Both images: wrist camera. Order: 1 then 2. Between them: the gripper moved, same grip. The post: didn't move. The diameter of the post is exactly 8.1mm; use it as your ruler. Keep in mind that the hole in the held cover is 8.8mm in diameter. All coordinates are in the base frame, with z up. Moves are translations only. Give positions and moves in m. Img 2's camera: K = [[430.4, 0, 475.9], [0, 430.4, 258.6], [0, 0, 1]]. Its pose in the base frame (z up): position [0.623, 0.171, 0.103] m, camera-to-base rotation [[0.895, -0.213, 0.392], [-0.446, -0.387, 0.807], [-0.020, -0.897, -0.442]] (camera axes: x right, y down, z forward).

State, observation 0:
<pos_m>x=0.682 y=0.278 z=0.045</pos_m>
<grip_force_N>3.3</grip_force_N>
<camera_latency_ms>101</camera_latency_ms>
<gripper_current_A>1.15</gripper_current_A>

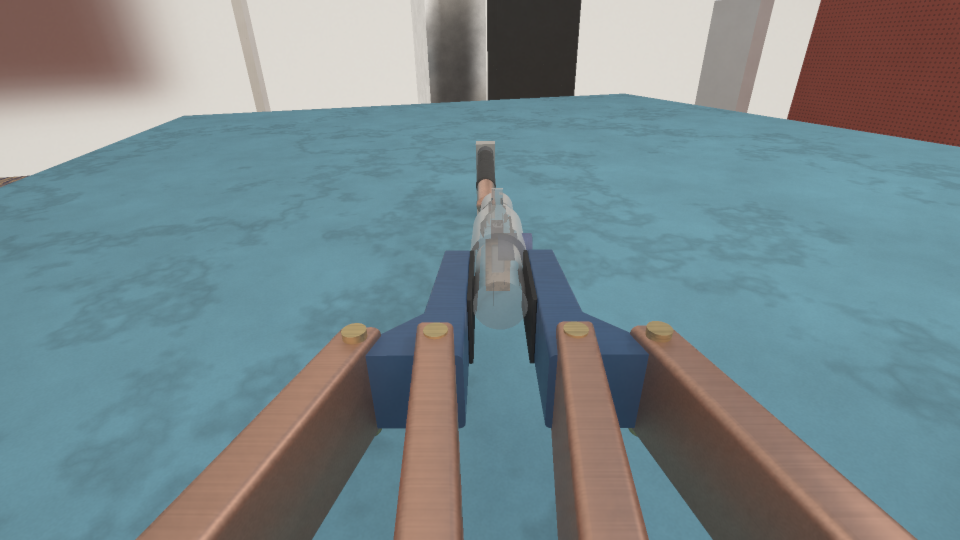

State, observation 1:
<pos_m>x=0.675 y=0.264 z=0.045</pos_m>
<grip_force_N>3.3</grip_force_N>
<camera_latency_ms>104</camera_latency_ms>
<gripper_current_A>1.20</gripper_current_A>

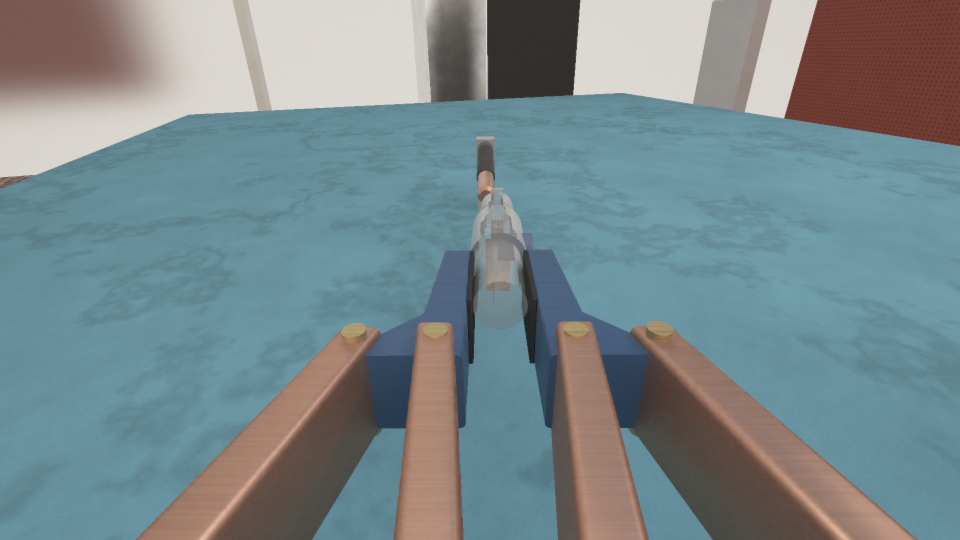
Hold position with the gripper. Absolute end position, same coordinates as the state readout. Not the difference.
x=0.675 y=0.264 z=0.045
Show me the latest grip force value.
3.3 N
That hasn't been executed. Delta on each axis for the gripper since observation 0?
x=-0.007 y=-0.014 z=0.000
